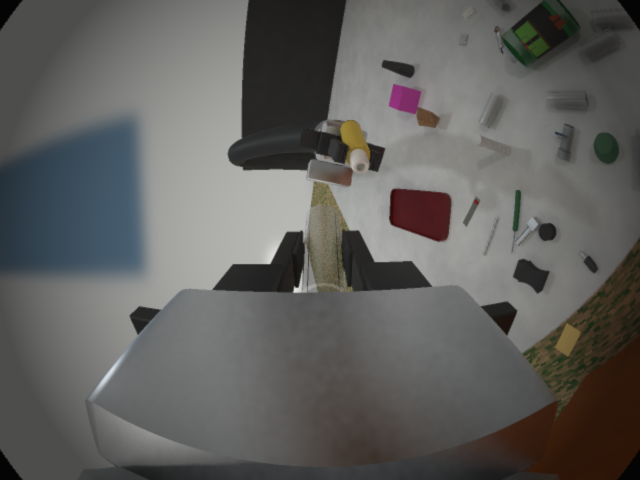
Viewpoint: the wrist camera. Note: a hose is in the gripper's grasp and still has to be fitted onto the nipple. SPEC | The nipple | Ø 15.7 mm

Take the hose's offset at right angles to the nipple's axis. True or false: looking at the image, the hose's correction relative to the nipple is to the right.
True
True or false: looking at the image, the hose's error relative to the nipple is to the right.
False
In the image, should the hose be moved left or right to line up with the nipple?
Right
